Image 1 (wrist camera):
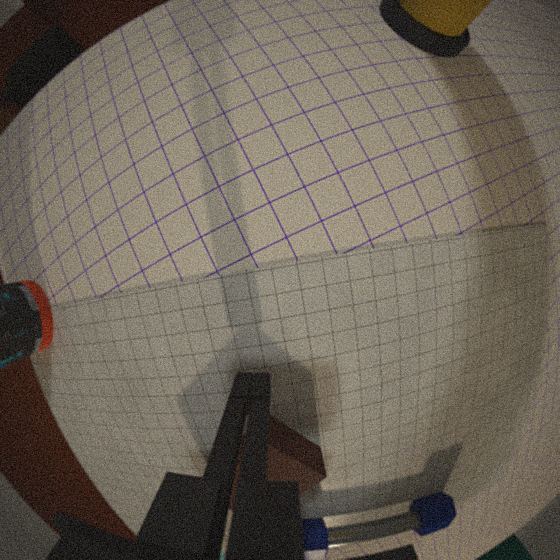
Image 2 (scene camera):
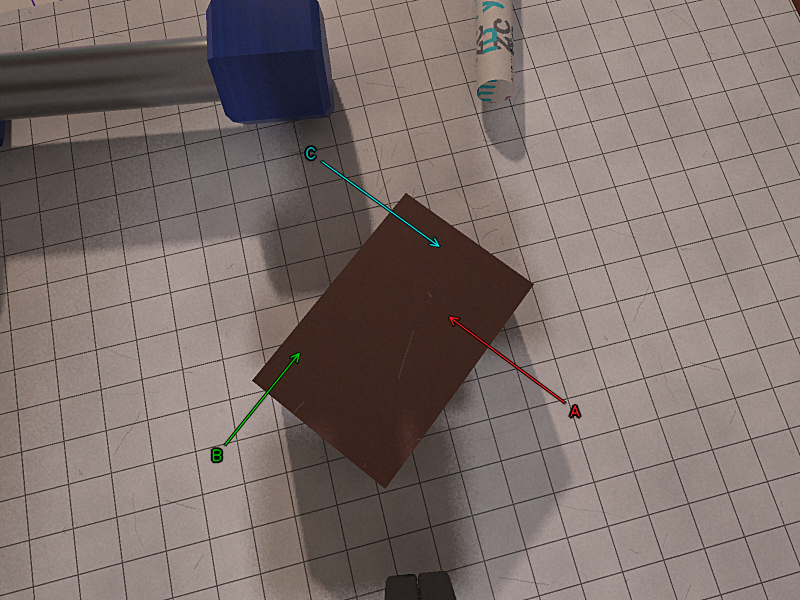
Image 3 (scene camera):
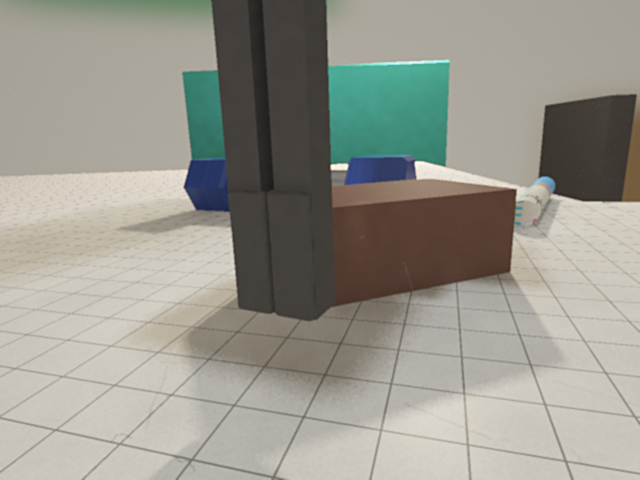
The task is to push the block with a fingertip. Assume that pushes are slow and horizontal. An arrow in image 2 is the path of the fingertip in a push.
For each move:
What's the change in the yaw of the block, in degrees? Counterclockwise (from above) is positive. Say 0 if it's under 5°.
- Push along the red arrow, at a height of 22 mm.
22
